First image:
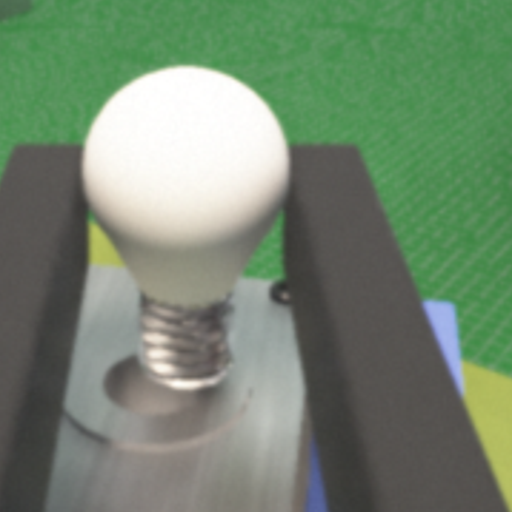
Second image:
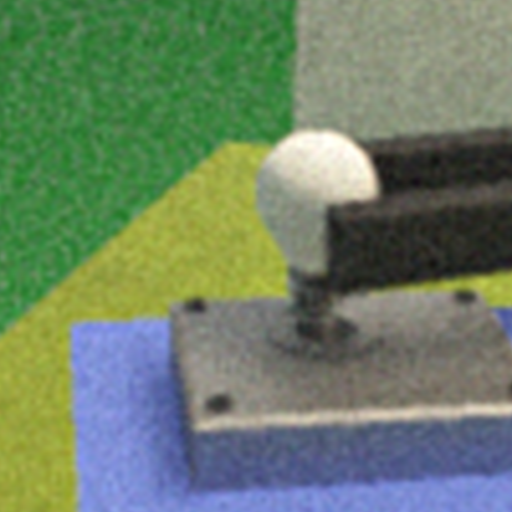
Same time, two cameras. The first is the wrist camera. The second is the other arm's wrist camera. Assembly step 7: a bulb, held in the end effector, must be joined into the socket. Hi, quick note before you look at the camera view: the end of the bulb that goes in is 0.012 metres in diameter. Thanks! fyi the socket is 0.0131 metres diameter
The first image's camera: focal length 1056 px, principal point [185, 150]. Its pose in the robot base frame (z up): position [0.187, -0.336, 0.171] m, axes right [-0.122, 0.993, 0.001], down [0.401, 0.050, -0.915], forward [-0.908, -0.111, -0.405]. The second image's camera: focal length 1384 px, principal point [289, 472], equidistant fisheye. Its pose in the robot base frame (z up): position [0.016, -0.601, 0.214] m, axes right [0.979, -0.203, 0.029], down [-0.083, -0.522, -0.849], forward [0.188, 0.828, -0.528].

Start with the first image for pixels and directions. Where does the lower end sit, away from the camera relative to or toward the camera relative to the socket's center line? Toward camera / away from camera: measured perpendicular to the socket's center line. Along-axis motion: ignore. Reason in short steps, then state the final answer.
The first image: lower end at [186, 363], socket at [154, 381]
The second image: lower end at [315, 312], socket at [325, 328]
Let g be the gap along the axis, d the offset away from the first image's camera, and s the offset to the right in the first image
s ≈ 4.0 mm
In the first image it looks 2.1 mm out along the axis: 0.81 g + 0.59 d - 0.01 s = 2.1
In the second image it looks -2.4 mm across the axis (right is positive): -0.93 d - 0.38 s = -2.4
Solving: g = 2.0 mm, d = 0.9 mm
Answer: away
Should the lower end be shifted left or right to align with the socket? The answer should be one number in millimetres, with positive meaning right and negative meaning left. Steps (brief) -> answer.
Lower end at [186, 363], socket at [154, 381]
Gap along the axis ≈ 2.0 mm
Pushed straight in, it lands at [186, 377]
Its miss has a component of 31.4 px right
Scale that way ≈ 7.91 px/mm
Offset = 31.4 / 7.91 = 4.0 mm
Answer: -4.0
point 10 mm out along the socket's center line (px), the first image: [153, 314]
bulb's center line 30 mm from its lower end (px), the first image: [186, 143]
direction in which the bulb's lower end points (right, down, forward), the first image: [0.00, 0.93, 0.37]
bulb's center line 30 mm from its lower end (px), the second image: [315, 175]
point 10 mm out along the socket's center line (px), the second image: [327, 283]
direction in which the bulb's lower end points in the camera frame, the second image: [0.01, 0.84, 0.54]
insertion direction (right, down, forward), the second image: [-0.03, 0.85, 0.53]
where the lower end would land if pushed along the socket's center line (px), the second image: [314, 320]
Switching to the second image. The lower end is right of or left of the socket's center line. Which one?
left
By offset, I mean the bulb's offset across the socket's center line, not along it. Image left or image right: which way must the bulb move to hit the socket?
Image right
